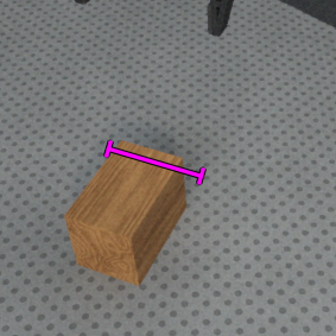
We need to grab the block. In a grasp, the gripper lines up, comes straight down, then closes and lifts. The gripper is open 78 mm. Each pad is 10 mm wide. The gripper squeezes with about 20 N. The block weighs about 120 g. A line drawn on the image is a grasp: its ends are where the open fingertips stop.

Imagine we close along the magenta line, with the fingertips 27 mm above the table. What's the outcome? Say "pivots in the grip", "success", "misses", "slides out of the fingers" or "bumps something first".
misses
